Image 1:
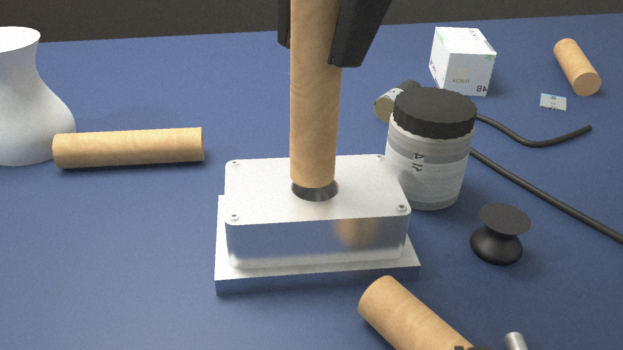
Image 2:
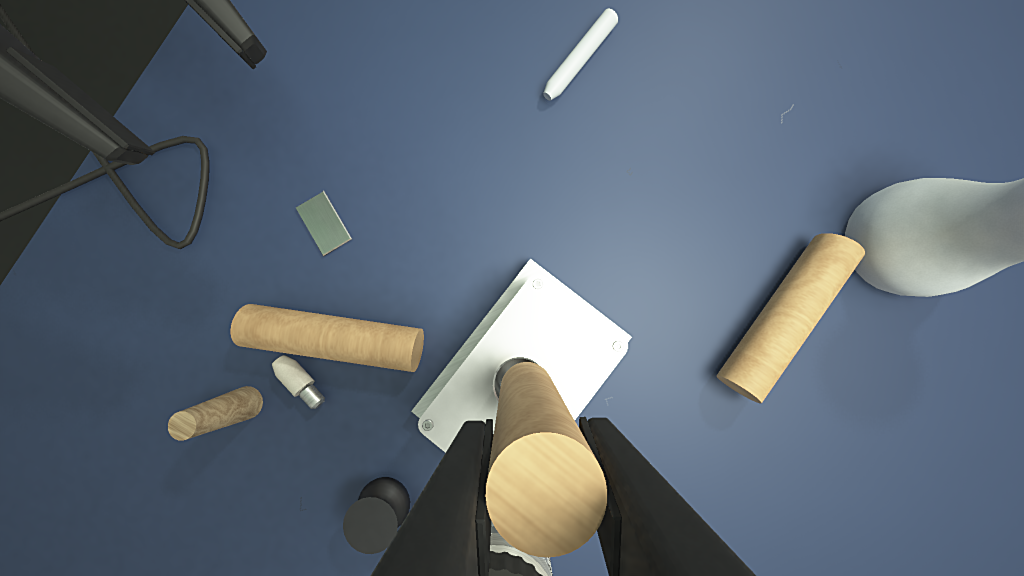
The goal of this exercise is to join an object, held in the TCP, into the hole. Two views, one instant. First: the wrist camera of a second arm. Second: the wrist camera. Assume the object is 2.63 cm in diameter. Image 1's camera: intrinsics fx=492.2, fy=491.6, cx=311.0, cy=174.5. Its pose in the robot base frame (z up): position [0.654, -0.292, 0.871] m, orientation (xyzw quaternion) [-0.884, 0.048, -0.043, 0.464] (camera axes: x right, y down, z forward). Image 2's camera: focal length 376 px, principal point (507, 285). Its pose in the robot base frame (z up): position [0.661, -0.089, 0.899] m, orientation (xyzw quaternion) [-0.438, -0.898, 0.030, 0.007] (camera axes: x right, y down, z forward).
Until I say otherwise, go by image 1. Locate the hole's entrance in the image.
(315, 187)
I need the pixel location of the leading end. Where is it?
(312, 174)
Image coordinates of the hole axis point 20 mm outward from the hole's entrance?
(316, 158)
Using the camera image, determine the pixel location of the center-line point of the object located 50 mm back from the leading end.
(315, 96)
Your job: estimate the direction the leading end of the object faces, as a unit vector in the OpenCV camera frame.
[-0.03, 0.82, 0.57]
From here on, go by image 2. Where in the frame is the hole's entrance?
(520, 384)
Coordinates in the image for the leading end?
(526, 388)
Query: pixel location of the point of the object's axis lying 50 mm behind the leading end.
(532, 417)
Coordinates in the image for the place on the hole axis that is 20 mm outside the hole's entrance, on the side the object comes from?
(521, 393)
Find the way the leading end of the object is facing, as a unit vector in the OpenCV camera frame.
[0.01, 0.06, 1.00]
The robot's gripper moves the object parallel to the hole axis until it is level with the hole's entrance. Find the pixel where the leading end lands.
(526, 385)
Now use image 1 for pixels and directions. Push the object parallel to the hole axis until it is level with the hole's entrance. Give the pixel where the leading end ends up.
(311, 184)
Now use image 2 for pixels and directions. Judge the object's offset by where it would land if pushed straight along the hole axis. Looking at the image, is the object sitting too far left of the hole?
No
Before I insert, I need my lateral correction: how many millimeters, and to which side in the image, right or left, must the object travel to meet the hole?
3.2 mm, left
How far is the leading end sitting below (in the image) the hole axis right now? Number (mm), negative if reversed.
+0.5
